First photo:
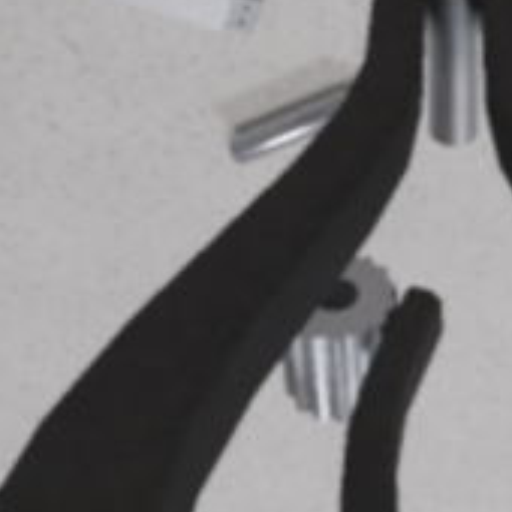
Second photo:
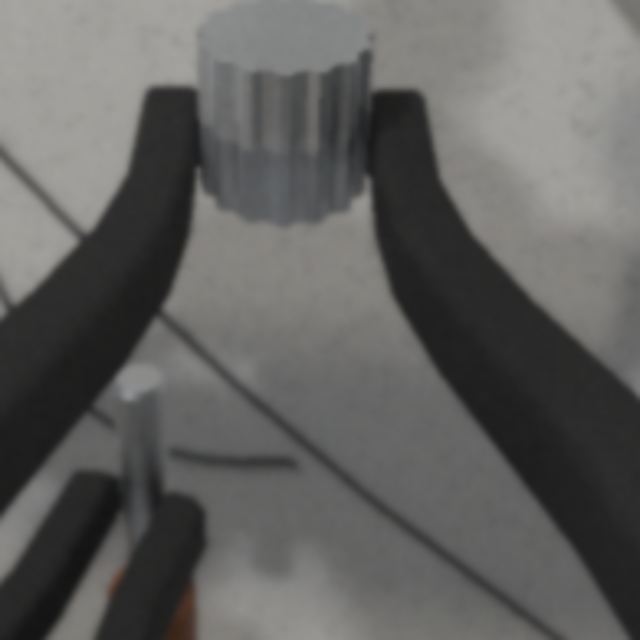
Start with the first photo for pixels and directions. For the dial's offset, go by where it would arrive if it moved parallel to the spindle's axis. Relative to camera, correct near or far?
Near

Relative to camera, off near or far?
Far

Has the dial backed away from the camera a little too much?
Yes

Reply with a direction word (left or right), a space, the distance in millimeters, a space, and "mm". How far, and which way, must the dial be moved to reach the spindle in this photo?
right 17 mm
